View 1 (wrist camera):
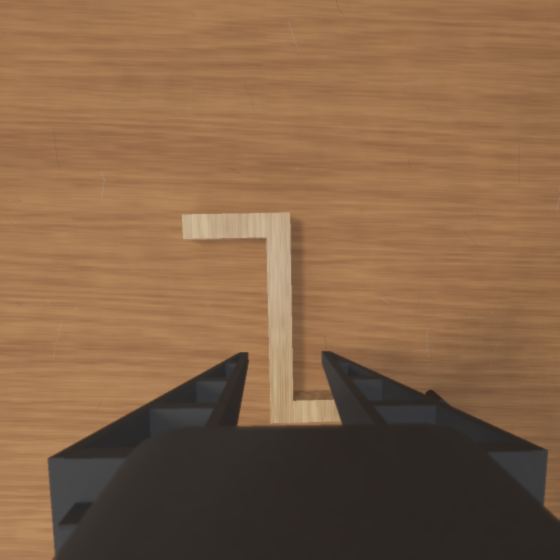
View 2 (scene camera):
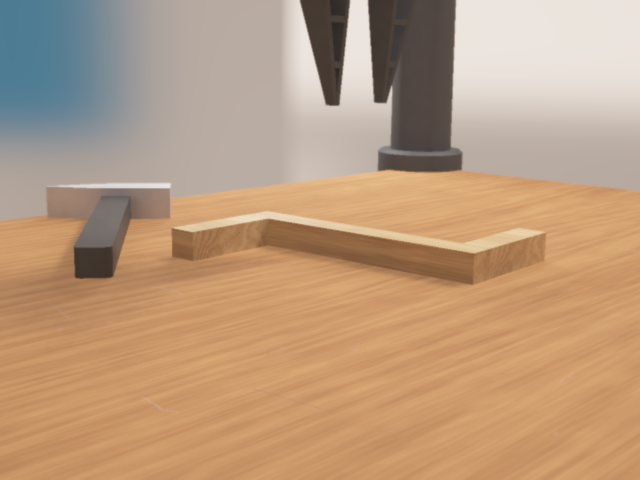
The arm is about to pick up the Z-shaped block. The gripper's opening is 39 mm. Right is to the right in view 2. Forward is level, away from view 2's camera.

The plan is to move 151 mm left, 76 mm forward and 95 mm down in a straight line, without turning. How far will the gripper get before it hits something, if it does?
About 163 mm
